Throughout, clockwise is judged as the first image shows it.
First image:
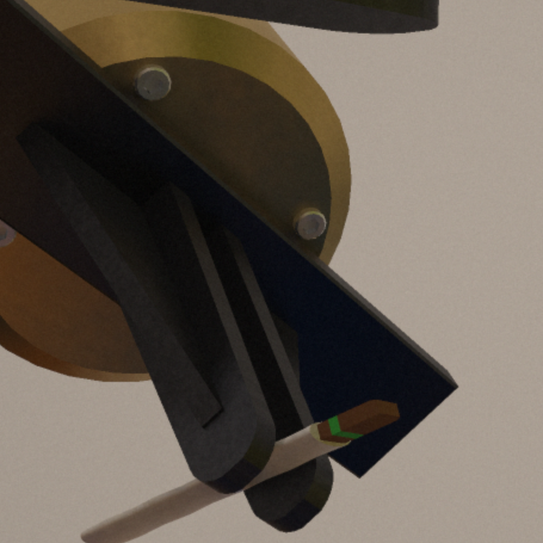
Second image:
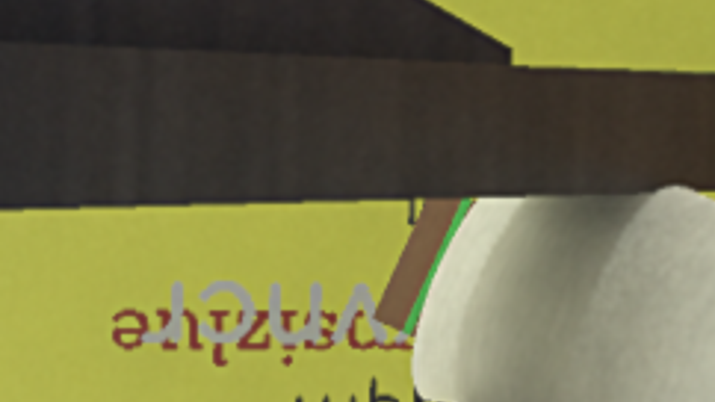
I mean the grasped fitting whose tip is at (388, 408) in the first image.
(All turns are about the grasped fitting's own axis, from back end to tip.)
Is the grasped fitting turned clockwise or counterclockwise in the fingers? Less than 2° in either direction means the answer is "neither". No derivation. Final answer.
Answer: Counterclockwise

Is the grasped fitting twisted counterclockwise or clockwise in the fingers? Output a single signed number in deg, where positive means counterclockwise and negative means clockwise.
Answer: 24
